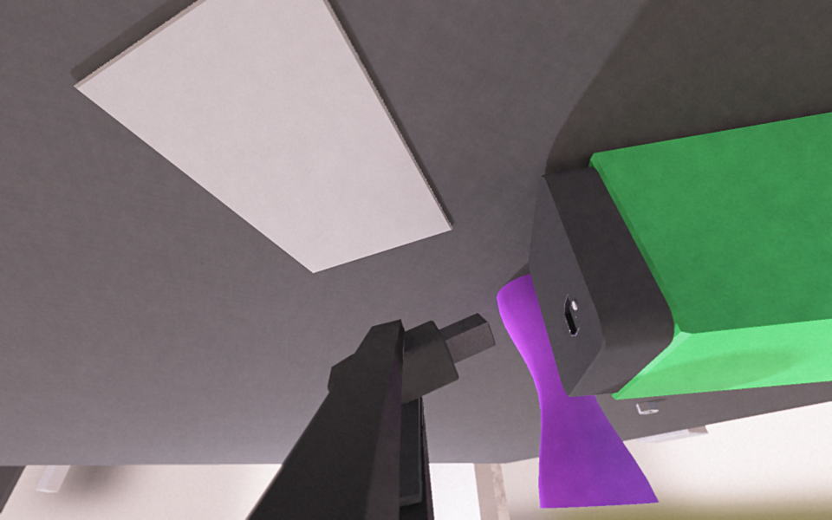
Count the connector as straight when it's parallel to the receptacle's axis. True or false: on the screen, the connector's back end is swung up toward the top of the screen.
False

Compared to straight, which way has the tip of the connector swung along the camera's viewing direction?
Away from the camera
